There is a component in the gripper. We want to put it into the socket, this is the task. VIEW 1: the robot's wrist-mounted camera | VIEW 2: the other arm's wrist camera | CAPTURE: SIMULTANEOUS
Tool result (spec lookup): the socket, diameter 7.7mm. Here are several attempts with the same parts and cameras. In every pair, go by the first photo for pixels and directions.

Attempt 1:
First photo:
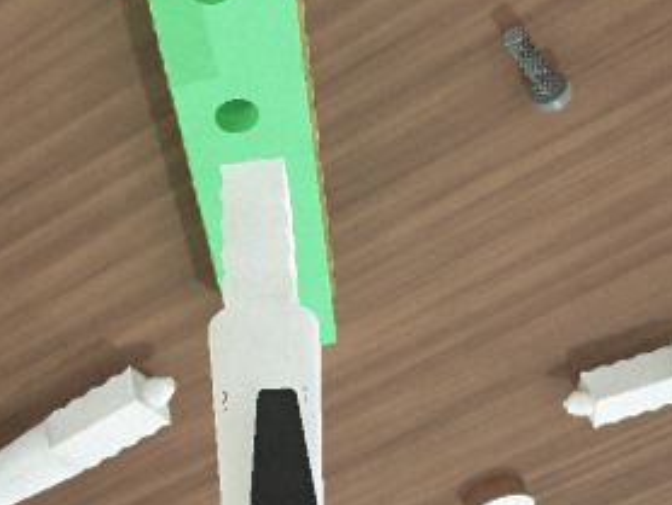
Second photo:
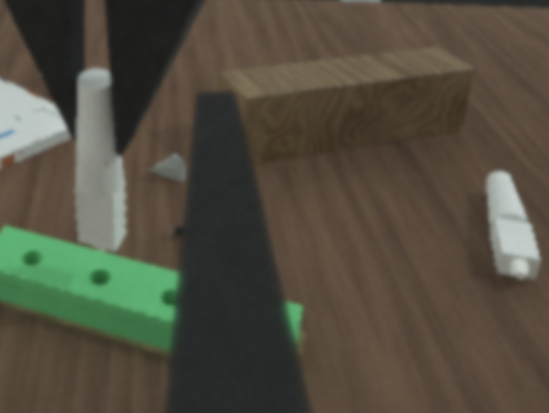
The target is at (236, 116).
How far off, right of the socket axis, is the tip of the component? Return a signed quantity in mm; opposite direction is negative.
+2
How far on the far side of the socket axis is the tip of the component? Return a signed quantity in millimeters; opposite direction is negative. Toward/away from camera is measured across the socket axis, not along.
0
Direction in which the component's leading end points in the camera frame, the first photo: [0.02, -0.75, 0.66]
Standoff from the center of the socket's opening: 12 mm

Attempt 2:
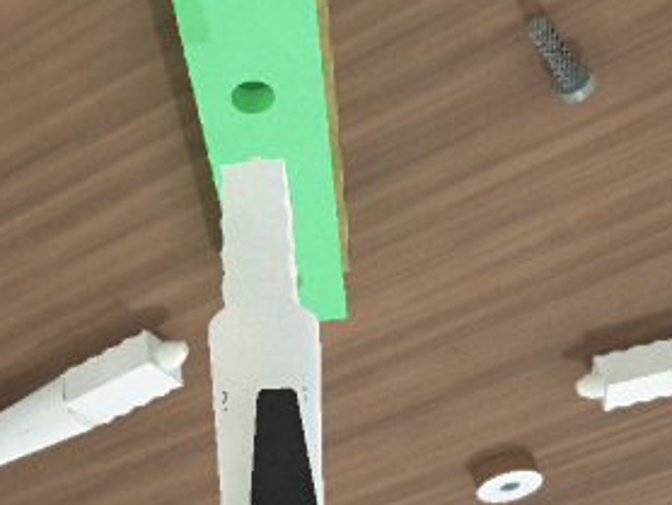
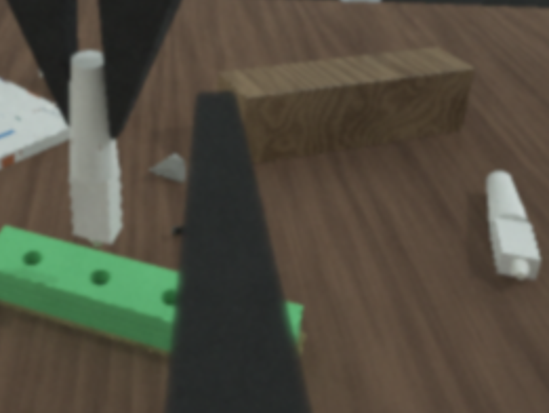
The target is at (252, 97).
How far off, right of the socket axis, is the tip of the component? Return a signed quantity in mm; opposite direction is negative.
0
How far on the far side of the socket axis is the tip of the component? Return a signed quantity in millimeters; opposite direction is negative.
0
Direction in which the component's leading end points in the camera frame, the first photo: [0.02, -0.75, 0.66]
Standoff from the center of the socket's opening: 16 mm

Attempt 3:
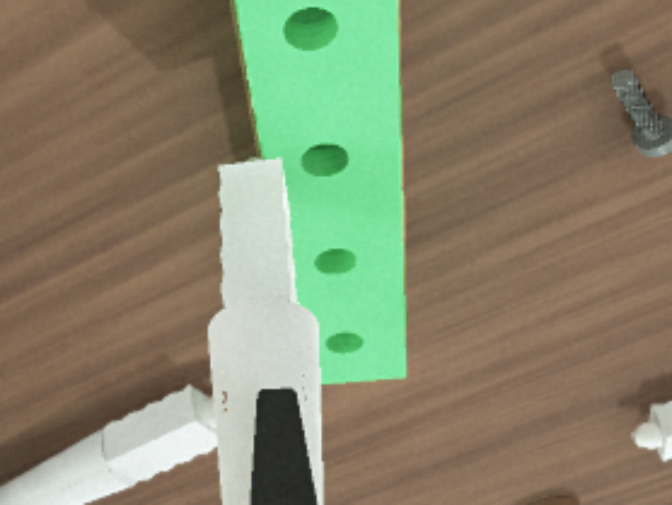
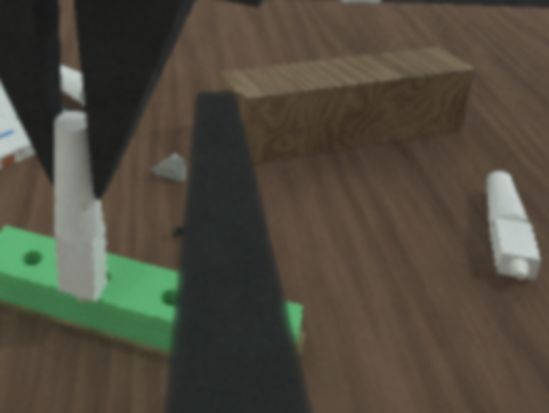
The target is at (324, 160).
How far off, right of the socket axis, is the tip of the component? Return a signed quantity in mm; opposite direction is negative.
-11
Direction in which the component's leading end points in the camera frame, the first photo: [0.01, -0.75, 0.66]
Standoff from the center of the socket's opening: 0 mm

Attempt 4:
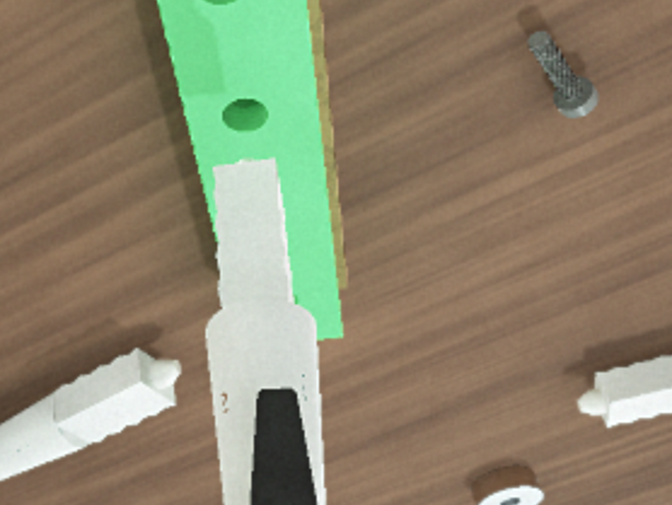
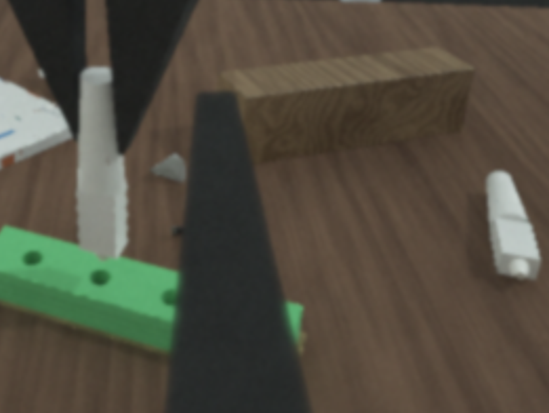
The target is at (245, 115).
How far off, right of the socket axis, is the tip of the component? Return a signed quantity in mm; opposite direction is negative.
0
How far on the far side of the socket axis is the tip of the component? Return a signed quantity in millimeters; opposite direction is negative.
+2
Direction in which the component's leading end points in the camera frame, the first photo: [-0.01, -0.75, 0.66]
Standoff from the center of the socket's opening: 10 mm

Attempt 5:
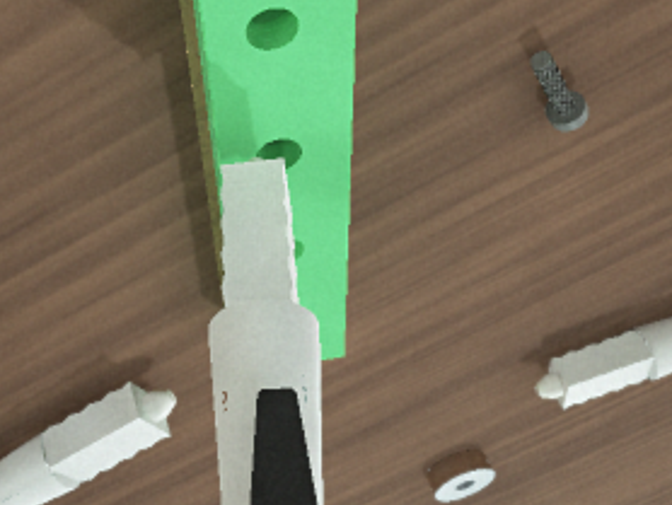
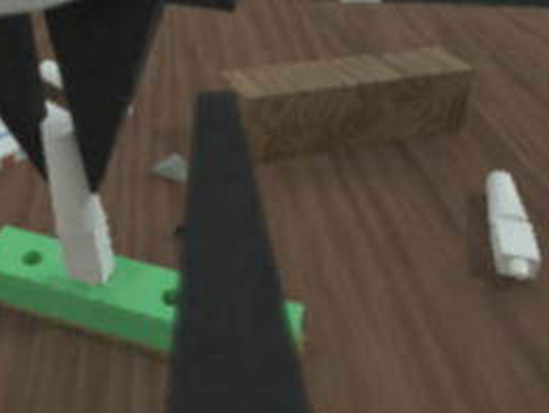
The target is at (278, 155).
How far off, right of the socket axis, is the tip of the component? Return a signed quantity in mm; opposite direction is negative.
-4
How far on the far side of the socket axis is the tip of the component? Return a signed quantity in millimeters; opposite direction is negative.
-1
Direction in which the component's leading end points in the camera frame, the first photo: [0.02, -0.75, 0.66]
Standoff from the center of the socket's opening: 2 mm
